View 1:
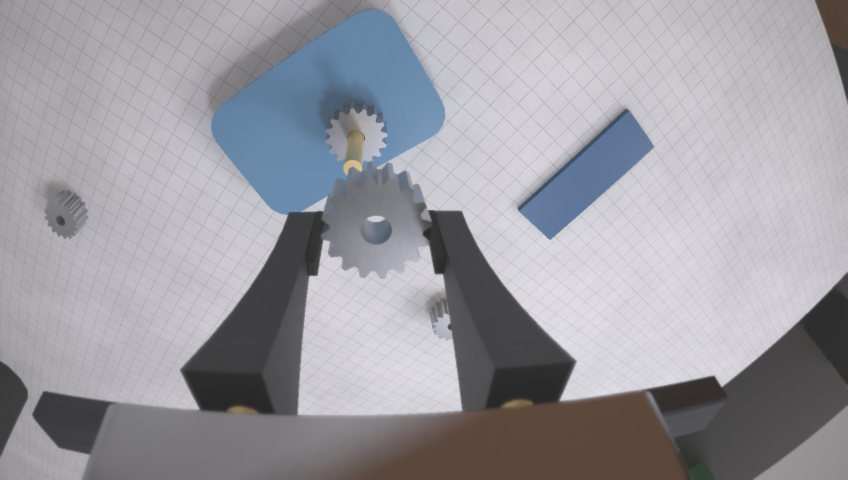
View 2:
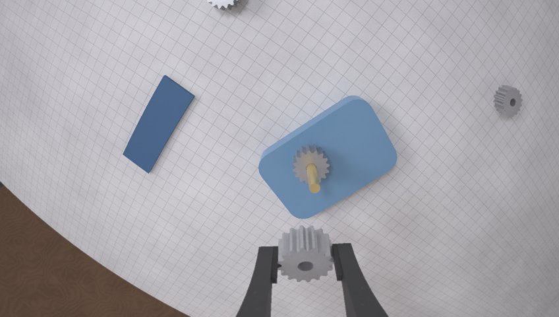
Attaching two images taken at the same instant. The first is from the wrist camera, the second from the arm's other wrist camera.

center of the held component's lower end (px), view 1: (375, 209)
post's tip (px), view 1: (352, 168)
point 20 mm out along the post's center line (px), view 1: (349, 195)
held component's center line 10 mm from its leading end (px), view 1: (376, 224)
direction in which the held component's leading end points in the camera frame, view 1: [-0.11, -0.42, 0.90]
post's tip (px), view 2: (314, 188)
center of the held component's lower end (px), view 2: (304, 243)
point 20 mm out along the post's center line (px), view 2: (317, 205)
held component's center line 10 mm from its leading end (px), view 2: (305, 259)
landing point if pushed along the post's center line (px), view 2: (301, 200)
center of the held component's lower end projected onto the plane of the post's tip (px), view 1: (375, 147)

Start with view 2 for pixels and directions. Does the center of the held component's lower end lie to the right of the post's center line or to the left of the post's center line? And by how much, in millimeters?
9 mm left

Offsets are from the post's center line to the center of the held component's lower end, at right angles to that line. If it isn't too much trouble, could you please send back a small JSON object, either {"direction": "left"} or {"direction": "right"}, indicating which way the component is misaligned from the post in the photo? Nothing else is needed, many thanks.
{"direction": "left"}

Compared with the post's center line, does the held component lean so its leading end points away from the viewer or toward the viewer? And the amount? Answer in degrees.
9° toward

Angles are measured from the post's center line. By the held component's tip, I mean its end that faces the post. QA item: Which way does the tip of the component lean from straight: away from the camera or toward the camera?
The tip leans 9° toward the camera.

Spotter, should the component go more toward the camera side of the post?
Yes

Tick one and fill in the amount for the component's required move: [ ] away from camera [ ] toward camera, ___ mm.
Toward camera, 7 mm

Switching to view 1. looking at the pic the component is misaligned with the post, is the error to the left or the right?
to the right
